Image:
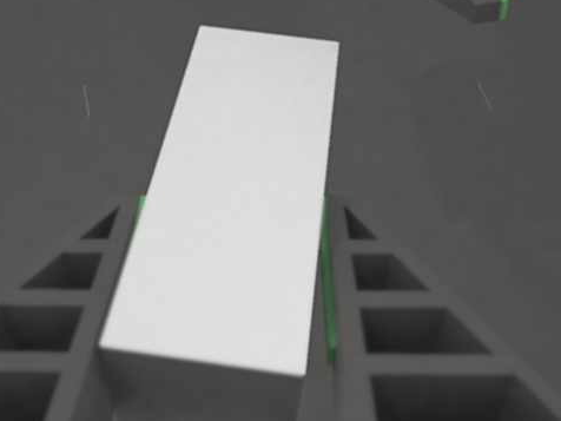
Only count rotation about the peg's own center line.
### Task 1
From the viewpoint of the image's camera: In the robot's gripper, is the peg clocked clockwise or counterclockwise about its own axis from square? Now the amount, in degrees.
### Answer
3 degrees clockwise
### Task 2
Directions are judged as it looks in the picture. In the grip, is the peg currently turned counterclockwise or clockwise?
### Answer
Clockwise
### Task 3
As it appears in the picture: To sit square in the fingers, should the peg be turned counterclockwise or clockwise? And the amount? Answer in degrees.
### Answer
3 degrees counterclockwise
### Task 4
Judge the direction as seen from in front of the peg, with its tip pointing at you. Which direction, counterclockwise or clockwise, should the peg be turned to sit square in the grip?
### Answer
Clockwise
